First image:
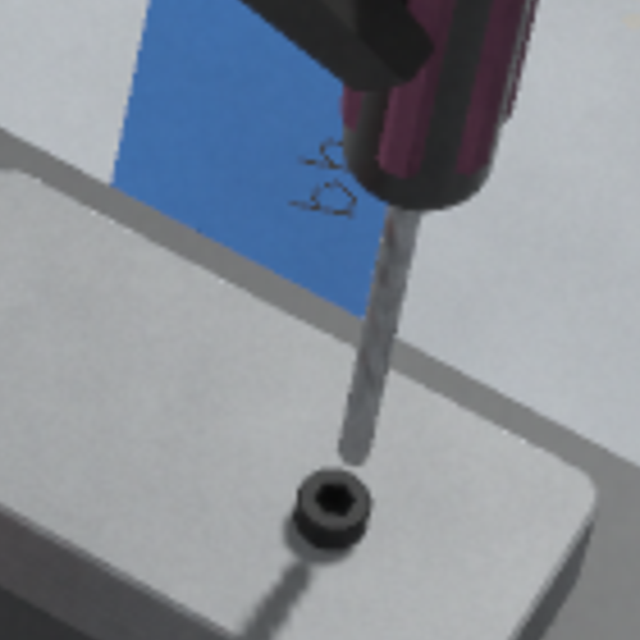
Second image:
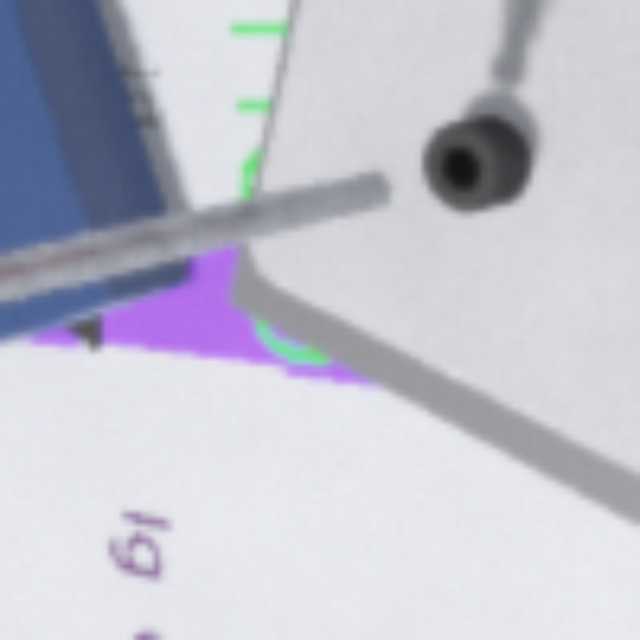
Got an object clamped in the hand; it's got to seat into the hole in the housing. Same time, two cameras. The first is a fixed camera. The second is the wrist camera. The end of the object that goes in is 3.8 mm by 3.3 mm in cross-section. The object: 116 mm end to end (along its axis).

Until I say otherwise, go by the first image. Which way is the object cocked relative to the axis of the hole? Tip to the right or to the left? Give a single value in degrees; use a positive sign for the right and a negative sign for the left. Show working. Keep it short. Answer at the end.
Tip at (353, 454)
50 mm back along its center line: (402, 218)
If it were straight, that would be at (402, 218)
The difference has a component of 0.0 px to the right
At about 9.47 px/mm, that's 0.0 / 9.47 = 0.0 mm
Its rear end leans asin(0.0 / 50) = 0° that way
Final answer: 0
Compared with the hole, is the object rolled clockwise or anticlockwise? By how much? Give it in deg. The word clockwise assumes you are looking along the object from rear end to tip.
Unclear from this view: somewhere between 11 deg clockwise and 26 deg anticlockwise. A closer look or another angle would help.
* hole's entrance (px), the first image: (334, 498)
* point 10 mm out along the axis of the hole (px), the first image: (343, 455)
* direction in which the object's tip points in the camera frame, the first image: [0.04, 0.60, 0.80]
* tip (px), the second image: (377, 189)
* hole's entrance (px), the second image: (459, 168)
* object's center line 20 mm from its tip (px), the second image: (222, 225)
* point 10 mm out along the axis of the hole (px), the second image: (387, 185)
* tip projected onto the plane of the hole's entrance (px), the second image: (450, 171)
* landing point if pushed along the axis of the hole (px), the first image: (344, 498)
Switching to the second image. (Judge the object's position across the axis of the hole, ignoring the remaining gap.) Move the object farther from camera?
No
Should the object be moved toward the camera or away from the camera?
toward the camera
